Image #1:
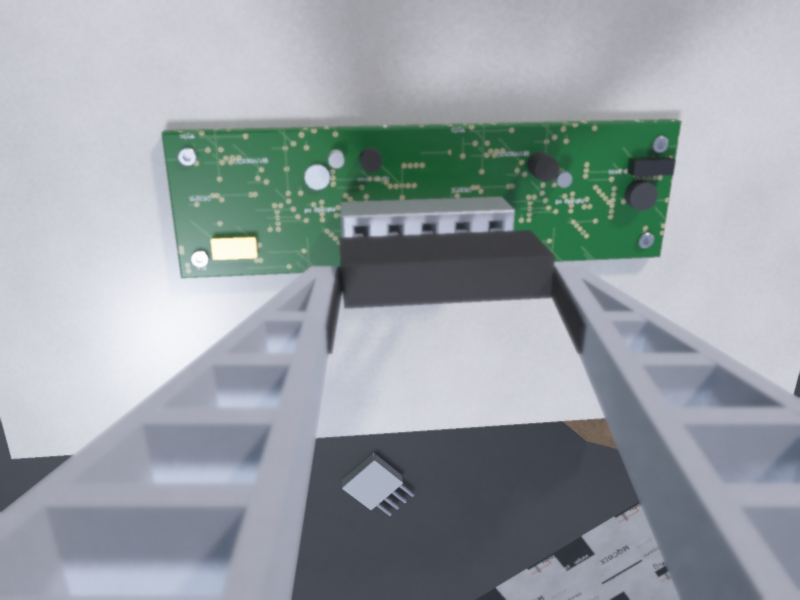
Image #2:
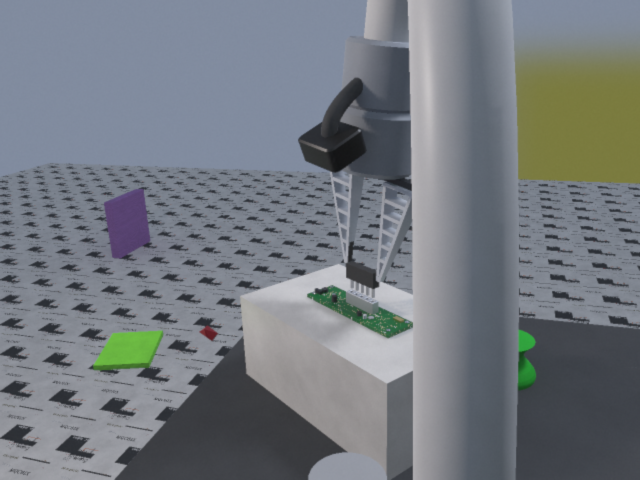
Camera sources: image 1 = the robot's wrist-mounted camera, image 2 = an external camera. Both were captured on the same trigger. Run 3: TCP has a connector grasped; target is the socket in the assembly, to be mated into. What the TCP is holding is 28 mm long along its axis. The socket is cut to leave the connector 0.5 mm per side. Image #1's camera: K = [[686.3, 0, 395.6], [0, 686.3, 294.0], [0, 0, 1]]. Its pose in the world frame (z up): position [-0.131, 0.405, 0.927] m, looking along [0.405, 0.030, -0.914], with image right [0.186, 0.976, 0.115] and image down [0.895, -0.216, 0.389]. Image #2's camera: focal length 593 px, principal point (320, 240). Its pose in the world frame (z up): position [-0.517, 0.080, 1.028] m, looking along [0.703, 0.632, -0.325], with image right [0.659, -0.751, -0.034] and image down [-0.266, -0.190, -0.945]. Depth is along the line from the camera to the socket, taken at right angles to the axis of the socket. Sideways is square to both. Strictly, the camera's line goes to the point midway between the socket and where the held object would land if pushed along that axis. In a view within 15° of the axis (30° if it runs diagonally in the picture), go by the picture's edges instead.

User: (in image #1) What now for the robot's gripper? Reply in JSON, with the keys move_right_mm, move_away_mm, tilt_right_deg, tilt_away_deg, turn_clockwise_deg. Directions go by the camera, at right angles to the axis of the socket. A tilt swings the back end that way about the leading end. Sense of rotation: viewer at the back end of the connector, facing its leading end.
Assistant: {"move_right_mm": 1.1, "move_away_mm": 0.7, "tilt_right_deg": 0, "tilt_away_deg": 0, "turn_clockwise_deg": 0}
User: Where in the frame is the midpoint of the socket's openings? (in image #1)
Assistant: (429, 231)
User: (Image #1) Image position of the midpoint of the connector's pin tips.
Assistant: (427, 236)
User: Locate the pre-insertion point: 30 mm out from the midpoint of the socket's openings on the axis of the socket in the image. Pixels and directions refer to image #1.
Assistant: (454, 277)
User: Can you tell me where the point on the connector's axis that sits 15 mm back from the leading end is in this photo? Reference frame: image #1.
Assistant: (438, 259)
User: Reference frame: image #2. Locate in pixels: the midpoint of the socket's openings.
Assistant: (361, 296)
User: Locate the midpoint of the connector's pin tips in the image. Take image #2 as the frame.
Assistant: (362, 292)
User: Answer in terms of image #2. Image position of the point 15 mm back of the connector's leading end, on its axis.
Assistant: (362, 279)
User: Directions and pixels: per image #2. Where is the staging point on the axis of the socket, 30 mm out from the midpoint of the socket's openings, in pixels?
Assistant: (361, 268)
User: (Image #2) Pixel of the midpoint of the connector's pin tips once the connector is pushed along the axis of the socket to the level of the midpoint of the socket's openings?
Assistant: (362, 296)
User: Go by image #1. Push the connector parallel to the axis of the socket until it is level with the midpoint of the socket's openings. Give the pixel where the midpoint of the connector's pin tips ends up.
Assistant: (424, 230)
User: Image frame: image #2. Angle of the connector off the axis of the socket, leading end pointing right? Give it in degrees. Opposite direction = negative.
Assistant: 0
